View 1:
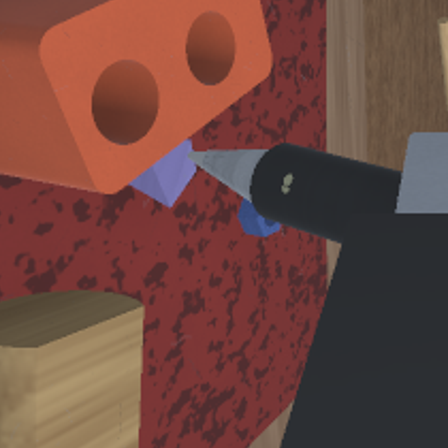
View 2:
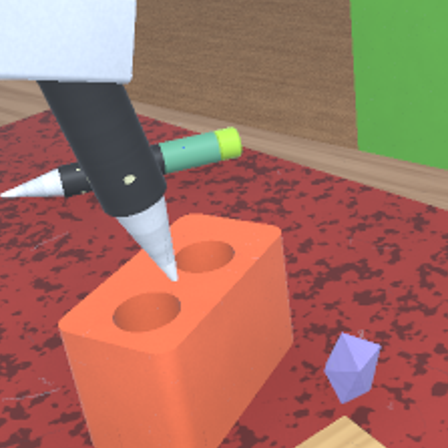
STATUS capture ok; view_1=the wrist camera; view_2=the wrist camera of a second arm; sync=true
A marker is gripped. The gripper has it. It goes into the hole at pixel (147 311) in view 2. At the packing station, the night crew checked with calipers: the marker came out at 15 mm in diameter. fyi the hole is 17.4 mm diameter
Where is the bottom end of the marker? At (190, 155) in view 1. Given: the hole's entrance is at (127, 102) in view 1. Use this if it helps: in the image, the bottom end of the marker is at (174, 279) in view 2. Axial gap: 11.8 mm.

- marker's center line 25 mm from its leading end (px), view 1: (276, 180)
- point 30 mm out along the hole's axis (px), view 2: (124, 207)
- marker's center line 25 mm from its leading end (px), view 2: (136, 199)
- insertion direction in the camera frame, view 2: [0.09, 0.88, 0.46]
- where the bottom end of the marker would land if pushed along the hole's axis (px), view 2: (182, 319)
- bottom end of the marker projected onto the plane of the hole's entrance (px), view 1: (143, 147)
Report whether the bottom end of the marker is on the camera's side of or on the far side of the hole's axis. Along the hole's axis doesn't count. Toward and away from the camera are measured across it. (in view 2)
camera's side
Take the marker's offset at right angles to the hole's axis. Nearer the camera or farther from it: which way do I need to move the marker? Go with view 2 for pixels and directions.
Farther from it.
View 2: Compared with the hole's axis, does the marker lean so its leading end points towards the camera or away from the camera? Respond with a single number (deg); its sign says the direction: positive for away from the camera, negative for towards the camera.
7
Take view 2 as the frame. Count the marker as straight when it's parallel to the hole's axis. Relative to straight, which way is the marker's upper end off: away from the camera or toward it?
Its upper end is off toward the camera.
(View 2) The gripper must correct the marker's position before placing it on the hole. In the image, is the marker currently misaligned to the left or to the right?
To the right
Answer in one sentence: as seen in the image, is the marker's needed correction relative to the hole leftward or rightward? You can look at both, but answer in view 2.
Its needed correction is leftward.
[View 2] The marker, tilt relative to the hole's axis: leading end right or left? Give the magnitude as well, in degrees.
11° right
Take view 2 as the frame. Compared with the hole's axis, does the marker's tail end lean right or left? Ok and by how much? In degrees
11° left
